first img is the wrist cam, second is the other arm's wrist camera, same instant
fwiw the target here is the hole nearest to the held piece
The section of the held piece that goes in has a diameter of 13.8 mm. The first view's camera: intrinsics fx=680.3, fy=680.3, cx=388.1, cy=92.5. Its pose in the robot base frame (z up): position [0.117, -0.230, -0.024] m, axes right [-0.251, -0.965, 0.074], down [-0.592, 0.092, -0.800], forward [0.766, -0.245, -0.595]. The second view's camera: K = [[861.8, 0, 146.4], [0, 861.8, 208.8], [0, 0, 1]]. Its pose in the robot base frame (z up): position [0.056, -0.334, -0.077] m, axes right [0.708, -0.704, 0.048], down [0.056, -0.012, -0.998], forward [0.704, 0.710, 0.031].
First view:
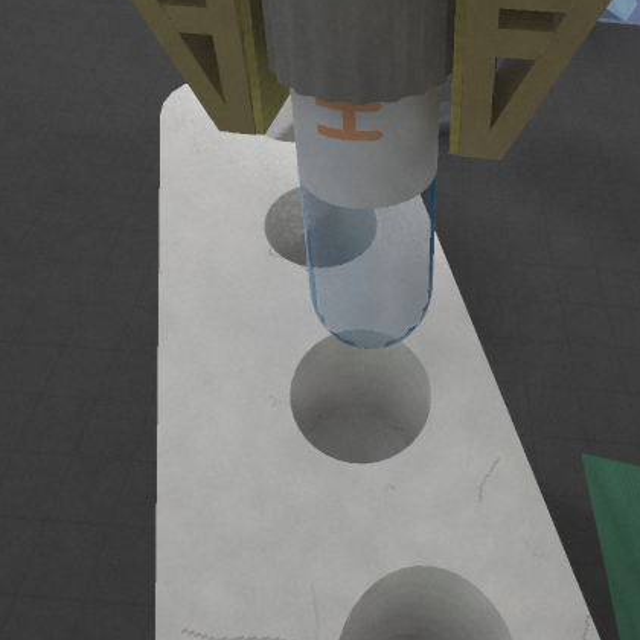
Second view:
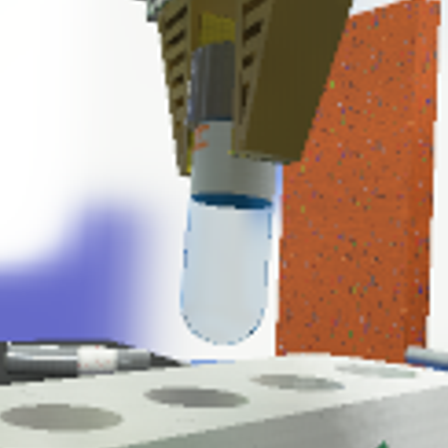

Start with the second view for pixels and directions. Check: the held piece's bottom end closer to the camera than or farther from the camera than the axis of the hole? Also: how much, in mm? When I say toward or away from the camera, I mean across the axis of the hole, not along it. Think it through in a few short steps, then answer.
The second view: tip at [218, 344], hole at [196, 397]
The first view: tip at [372, 325], hole at [361, 390]
Let g be the gap along the axis, d the offset away from the second view's camera, and s the offset to the right in the second view
s ≈ 3.3 mm
In the second view it looks 8.4 mm out along the axis: 0.98 g + 0.18 d = 8.4
In the first view it looks 0.6 mm across the axis (right is positive): -0.85 d + 0.52 s = 0.6
Solving: g = 8.3 mm, d = 1.3 mm
Answer: farther, 1.3 mm
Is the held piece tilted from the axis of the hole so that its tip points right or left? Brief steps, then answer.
Tip at [218, 344]
20 mm back along its center line: [229, 221]
If it were straight, that would be at [224, 220]
The difference has a component of 5.1 px right
At about 6.19 px/mm, that's 5.1 / 6.19 = 0.8 mm
Its tail end leans asin(0.8 / 20) = 2° that way, so its tip points left
Answer: left
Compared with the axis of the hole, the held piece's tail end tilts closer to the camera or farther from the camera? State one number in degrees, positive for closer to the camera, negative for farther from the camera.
-7
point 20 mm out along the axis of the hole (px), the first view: [370, 286]
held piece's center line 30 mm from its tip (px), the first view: [365, 107]
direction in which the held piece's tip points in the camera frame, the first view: [0.01, 0.86, 0.51]
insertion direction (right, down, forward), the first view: [-0.07, 0.80, 0.59]
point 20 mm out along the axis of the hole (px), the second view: [201, 271]
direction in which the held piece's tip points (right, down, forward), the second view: [-0.10, 0.98, -0.16]
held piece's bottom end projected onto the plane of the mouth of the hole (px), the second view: [216, 397]
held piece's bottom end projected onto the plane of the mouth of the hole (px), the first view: [368, 365]
